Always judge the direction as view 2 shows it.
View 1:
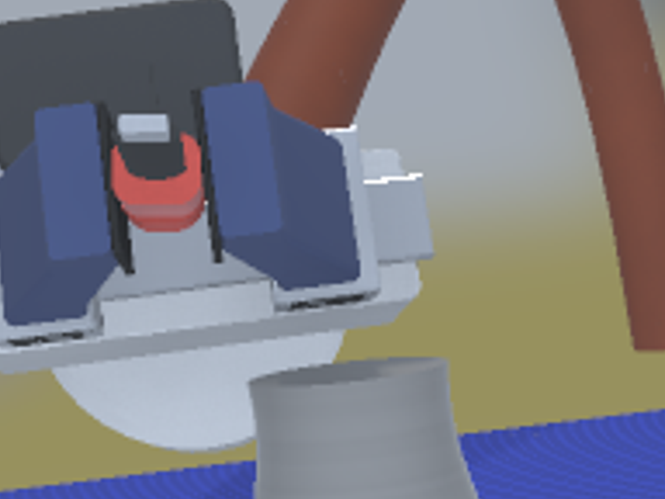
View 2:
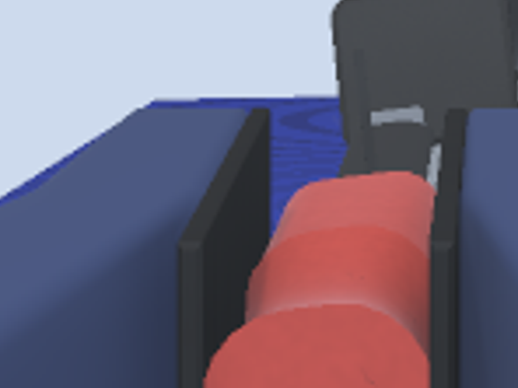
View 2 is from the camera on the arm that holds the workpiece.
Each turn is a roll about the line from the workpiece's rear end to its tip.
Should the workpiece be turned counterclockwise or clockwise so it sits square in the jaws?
clockwise
